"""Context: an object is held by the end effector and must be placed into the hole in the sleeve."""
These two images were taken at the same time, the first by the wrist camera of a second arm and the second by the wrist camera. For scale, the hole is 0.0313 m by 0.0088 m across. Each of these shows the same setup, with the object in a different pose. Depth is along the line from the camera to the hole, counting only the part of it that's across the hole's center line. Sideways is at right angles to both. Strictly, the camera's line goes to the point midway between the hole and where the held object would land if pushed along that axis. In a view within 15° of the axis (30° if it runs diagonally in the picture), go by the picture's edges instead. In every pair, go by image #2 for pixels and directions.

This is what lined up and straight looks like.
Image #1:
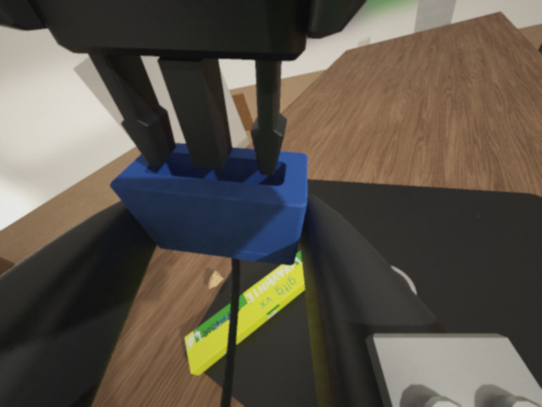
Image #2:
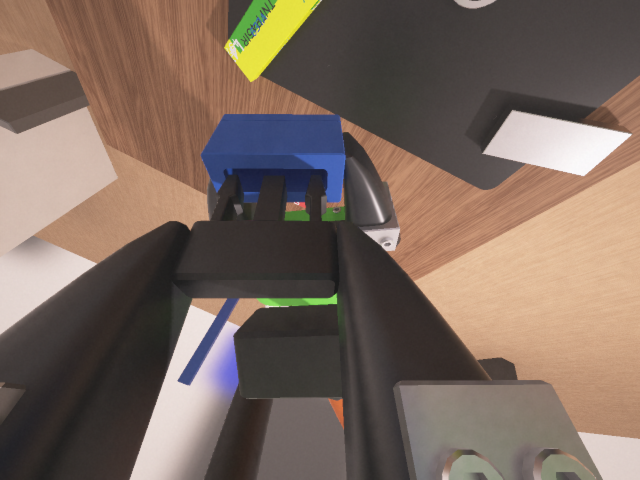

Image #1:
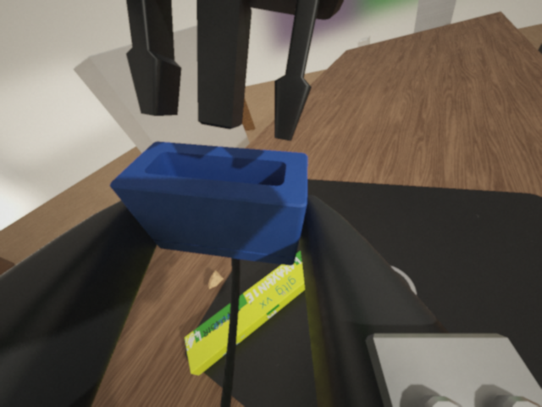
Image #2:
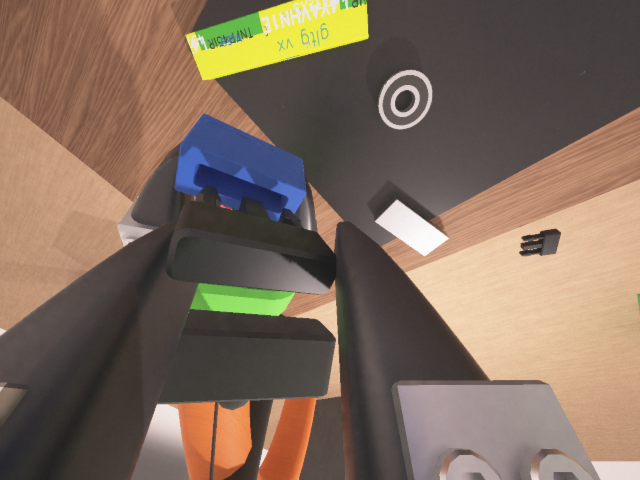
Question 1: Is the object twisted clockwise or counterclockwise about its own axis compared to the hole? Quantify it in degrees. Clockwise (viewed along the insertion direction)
0 degrees
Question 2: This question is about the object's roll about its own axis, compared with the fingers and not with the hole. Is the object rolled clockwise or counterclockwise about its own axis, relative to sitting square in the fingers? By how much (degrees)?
25 degrees clockwise
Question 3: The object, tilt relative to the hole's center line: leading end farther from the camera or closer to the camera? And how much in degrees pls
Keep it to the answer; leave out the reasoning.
20 degrees farther
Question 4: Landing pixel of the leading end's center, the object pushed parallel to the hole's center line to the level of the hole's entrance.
[251, 192]
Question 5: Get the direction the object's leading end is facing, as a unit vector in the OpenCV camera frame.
[-0.36, -0.46, 0.81]
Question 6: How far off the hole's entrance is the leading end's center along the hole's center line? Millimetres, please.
9.6 mm

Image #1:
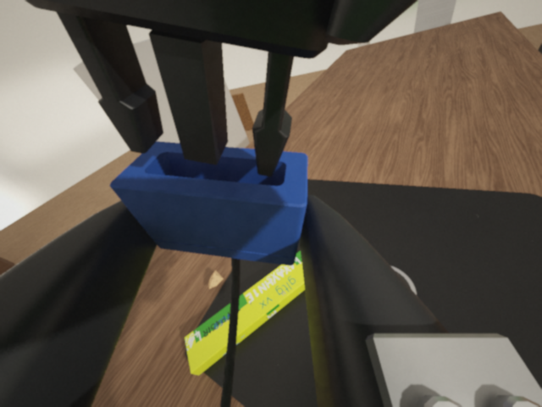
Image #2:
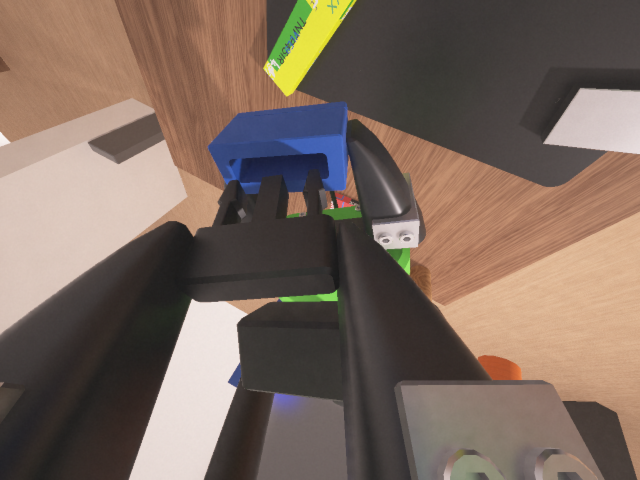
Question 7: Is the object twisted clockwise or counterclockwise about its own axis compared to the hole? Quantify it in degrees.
0 degrees
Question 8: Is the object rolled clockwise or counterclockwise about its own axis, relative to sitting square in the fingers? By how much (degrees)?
9 degrees counterclockwise
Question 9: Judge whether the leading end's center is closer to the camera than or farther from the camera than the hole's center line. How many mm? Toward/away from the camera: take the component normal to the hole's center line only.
1.8 mm farther
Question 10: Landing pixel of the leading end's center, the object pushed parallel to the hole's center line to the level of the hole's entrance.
[280, 175]
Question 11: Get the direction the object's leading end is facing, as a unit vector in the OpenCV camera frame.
[0.00, -0.78, 0.62]
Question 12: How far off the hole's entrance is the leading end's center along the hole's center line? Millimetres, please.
5.4 mm

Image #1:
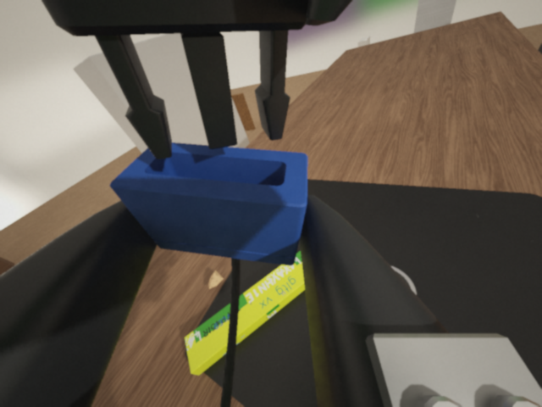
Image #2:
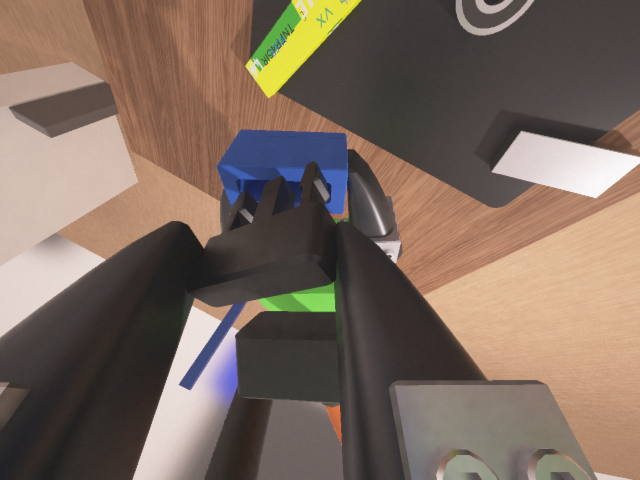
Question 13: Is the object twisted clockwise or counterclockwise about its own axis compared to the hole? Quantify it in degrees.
27 degrees counterclockwise
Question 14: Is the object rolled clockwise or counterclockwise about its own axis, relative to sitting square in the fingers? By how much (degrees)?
27 degrees counterclockwise
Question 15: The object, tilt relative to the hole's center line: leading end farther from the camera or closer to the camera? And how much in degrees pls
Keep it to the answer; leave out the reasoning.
0 degrees
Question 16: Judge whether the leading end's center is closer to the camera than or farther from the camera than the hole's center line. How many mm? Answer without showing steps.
4.6 mm closer
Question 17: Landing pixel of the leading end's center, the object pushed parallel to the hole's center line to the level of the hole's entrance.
[283, 179]
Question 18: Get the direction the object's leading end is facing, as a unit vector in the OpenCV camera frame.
[0.05, -0.76, 0.65]
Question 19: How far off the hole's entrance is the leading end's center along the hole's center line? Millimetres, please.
4.2 mm
